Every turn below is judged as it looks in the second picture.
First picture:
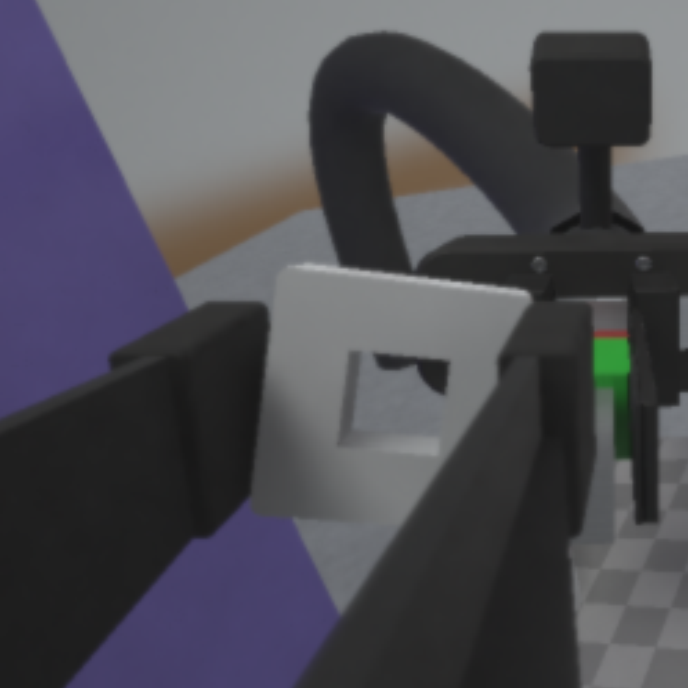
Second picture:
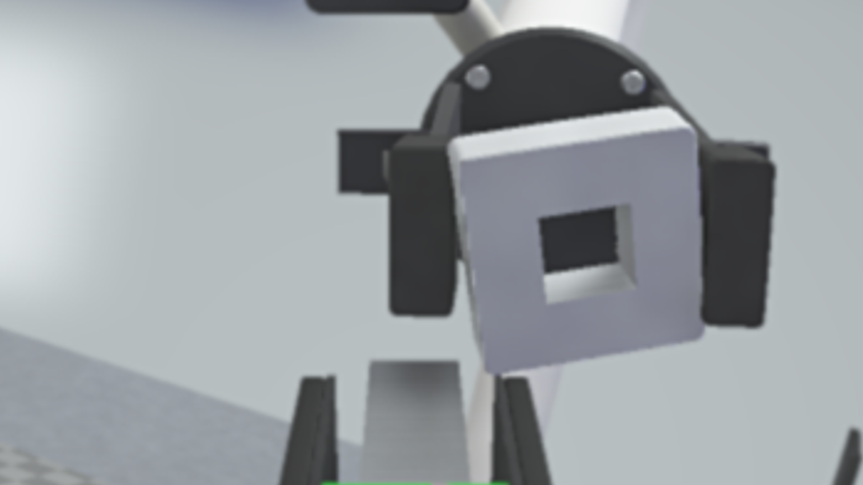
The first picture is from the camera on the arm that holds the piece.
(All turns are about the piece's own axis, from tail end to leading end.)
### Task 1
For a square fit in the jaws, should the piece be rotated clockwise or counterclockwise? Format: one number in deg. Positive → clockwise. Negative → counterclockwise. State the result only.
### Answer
8
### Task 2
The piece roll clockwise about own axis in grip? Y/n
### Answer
no
